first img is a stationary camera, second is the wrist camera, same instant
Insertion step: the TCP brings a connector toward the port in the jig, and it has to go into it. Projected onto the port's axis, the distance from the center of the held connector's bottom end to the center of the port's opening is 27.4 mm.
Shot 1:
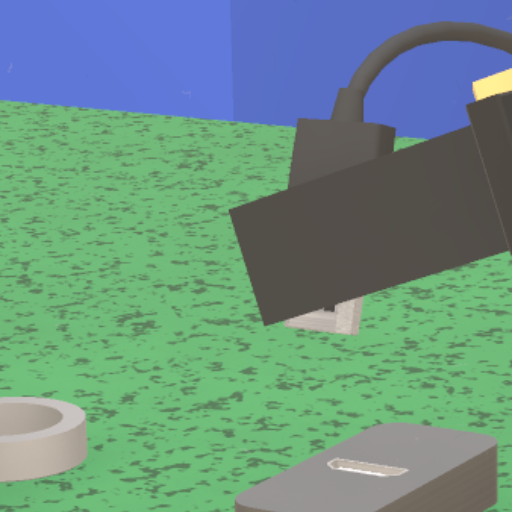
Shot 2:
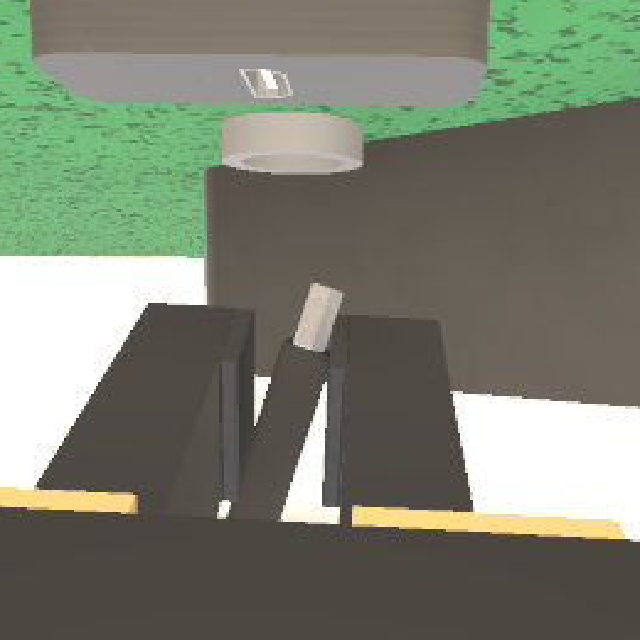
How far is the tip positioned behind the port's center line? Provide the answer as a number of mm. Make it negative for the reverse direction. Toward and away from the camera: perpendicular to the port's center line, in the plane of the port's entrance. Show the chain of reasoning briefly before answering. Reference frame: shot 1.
Shot 1: tip at (318, 330), port at (364, 468)
Shot 2: tip at (329, 287), port at (268, 84)
Let g be the gap along the axis, d the offset away from shot 1's camera, and s the offset to the right in shot 1
s ≈ -7.9 mm
In shot 1 it looks 24.7 mm out along the axis: 0.95 g + 0.3 d = 24.7
In shot 2 it looks 8.6 mm across the axis (right is positive): -0.79 d - 0.61 s = 8.6
Solving: g = 27.5 mm, d = -4.8 mm
Answer: -4.8
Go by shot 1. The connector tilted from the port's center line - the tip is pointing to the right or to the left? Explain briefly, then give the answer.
Tip at (318, 330)
30 mm back along its center line: (341, 163)
If it were straight, that would be at (314, 165)
The difference has a component of 26.3 px to the right
At about 5.7 px/mm, that's 26.3 / 5.7 = 4.6 mm
Its back end leans asin(4.6 / 30) = 9° that way, so its tip points to the left
Answer: Left
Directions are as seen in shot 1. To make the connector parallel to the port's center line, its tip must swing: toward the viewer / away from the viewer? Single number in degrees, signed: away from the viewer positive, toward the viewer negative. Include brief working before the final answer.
If it were straight, the connector would be seen about 75° from end-on
It's seen about 91° from end-on
Its back end leans 91 - 75 = 16° away from the viewer, so its tip points toward the viewer
Answer: 16
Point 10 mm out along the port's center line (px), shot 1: (363, 415)
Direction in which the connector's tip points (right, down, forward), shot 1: [-0.13, 0.99, 0.06]
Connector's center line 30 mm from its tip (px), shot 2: (267, 478)
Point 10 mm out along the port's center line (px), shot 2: (269, 159)
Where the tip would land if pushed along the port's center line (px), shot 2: (329, 92)
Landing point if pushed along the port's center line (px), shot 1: (320, 477)
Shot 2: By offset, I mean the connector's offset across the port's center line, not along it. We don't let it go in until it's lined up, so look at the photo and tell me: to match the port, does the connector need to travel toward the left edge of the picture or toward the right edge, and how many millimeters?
Toward the left edge, 8.5 mm
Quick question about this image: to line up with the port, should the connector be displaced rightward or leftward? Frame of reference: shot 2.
It should be displaced leftward.
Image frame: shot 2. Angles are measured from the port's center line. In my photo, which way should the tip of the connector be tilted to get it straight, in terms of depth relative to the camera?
Away from the camera
